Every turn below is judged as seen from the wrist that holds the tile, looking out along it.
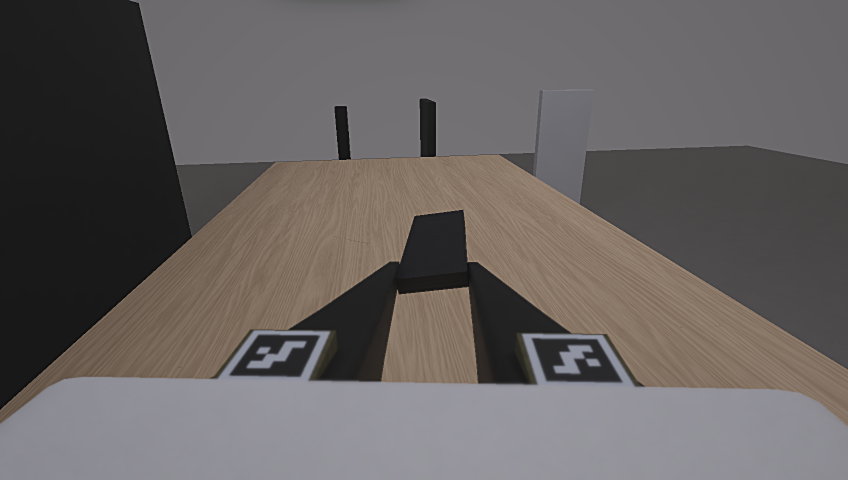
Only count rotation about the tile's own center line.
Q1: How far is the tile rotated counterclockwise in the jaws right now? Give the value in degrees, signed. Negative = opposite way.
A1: +8
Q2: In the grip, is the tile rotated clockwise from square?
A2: no
